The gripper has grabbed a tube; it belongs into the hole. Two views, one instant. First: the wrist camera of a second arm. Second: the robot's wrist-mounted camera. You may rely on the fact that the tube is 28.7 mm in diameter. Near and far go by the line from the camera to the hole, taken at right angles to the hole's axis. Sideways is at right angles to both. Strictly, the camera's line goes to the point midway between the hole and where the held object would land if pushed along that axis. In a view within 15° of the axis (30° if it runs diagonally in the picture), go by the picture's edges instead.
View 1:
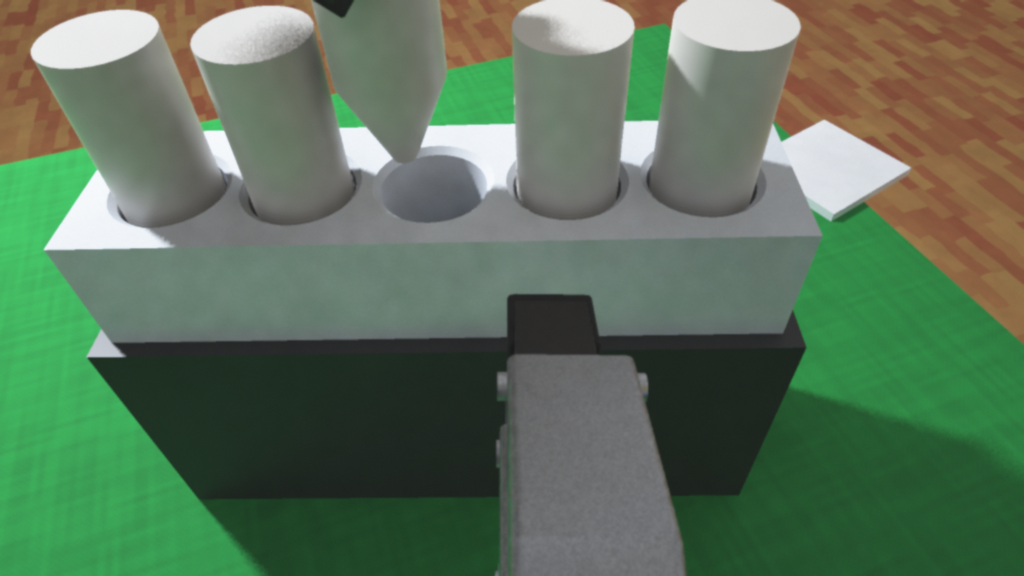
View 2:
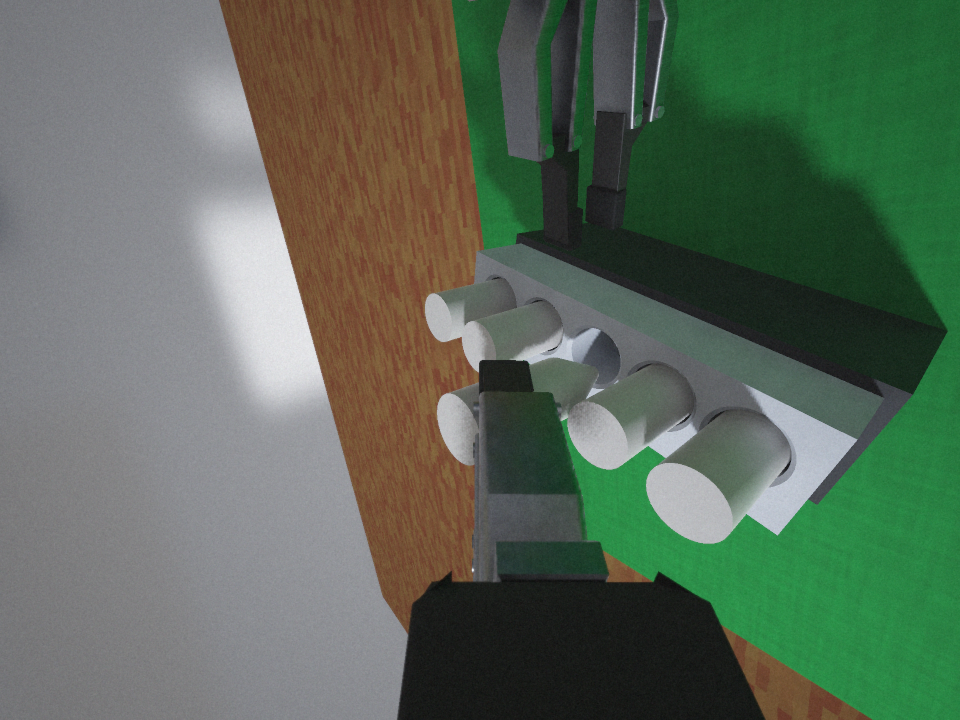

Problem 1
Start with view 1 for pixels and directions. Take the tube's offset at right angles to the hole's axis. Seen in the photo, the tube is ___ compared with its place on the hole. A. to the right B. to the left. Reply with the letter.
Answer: B

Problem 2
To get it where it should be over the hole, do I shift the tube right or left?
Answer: right

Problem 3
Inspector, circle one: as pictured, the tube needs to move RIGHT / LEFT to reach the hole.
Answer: Right

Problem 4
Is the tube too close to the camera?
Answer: No.

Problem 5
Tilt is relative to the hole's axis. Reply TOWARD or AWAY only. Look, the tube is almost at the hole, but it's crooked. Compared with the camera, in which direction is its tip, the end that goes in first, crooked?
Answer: AWAY

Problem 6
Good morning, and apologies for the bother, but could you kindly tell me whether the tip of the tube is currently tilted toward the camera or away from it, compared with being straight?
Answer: Away

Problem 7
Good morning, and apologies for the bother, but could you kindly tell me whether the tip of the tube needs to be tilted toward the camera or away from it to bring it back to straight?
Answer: Toward
